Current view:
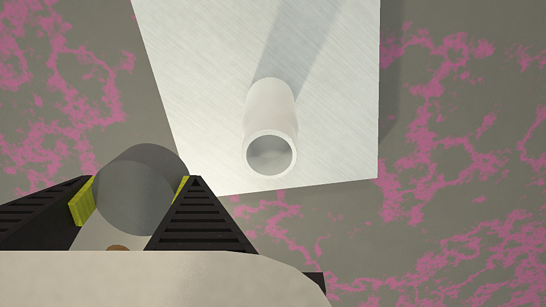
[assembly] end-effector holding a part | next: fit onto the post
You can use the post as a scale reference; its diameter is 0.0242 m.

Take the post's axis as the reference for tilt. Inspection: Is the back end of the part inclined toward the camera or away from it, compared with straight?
The back end is inclined 3° toward the camera.
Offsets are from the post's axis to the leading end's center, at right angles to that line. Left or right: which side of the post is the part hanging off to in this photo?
left
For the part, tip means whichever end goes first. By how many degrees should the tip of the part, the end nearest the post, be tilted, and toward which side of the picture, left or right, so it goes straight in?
7° to the left
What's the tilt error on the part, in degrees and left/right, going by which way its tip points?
7° right
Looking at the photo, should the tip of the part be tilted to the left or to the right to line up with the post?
To the left.
